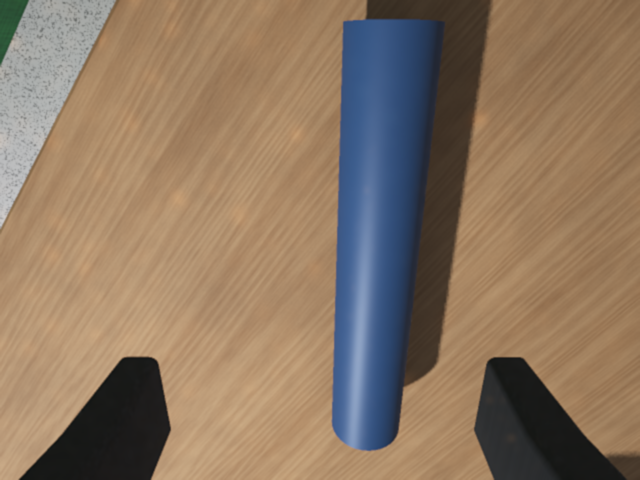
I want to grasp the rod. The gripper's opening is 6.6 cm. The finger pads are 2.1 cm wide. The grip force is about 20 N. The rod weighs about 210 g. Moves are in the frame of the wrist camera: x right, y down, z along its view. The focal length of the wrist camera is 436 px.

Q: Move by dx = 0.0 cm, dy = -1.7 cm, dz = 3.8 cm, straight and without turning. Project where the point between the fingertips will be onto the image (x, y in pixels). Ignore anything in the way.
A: [322, 293]

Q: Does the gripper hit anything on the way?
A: No

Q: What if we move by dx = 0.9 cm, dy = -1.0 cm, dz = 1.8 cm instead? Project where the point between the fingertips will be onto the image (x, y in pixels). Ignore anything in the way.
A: [357, 330]

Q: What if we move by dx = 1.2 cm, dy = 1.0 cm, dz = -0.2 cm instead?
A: [381, 450]

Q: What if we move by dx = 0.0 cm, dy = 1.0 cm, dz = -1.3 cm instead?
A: [322, 478]

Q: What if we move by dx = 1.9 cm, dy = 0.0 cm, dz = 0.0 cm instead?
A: [413, 397]

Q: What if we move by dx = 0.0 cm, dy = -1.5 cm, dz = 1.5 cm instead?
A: [321, 315]

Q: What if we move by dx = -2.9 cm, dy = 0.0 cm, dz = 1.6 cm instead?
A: [203, 374]

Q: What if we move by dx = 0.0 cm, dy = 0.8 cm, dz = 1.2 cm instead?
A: [321, 413]
